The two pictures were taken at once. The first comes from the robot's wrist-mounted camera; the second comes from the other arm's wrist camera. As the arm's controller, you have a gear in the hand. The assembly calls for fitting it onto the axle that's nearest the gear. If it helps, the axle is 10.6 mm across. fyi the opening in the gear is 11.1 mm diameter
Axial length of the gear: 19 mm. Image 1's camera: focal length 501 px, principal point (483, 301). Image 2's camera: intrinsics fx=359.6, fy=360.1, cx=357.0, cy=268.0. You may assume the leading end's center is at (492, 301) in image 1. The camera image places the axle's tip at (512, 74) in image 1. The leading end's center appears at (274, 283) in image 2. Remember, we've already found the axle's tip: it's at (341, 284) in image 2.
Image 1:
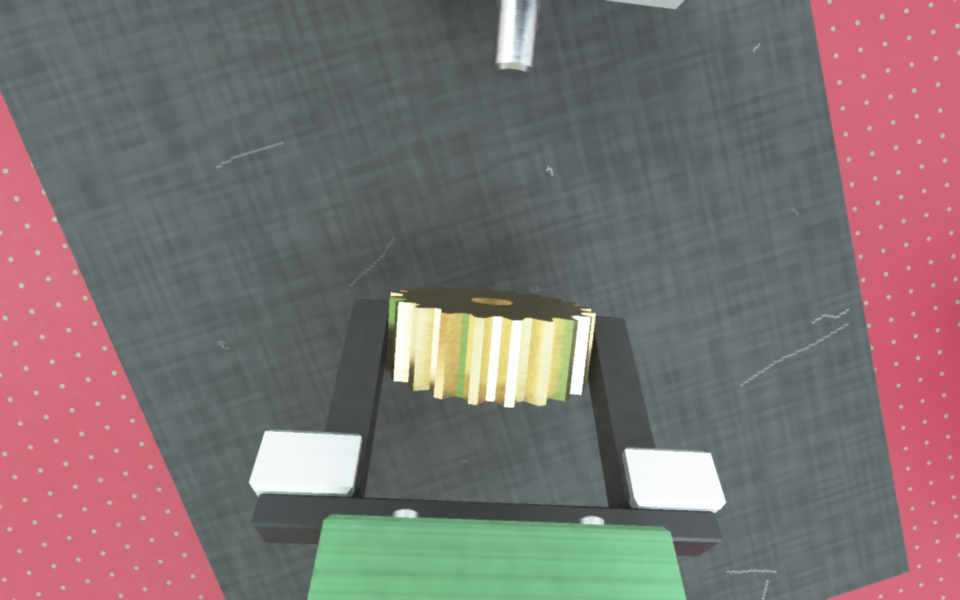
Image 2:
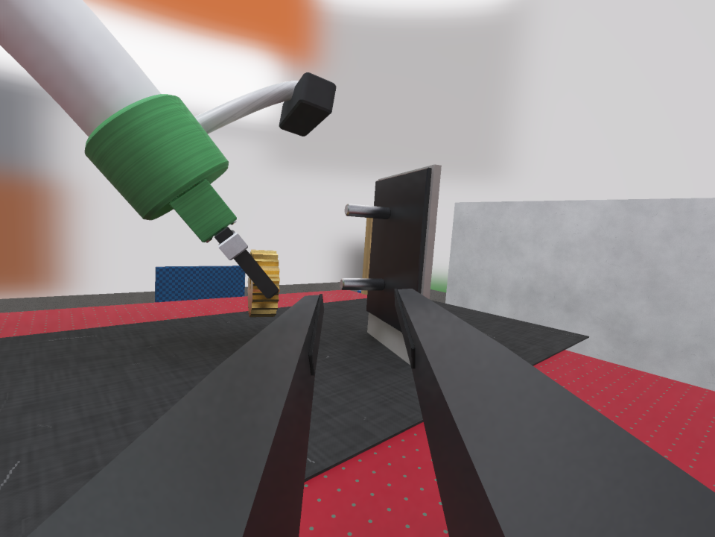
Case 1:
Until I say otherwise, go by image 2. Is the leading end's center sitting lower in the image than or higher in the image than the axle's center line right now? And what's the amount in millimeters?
0 mm
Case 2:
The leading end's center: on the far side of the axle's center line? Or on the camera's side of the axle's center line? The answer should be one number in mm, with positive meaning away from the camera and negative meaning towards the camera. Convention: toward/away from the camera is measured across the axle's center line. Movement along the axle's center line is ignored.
0
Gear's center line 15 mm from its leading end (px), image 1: (487, 356)
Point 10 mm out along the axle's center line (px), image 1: (508, 115)
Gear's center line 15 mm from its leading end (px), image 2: (255, 283)
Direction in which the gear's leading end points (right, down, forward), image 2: [0.93, 0.03, 0.36]
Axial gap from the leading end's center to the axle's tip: 57 mm
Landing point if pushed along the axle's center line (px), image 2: (341, 284)
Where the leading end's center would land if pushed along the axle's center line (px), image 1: (512, 74)
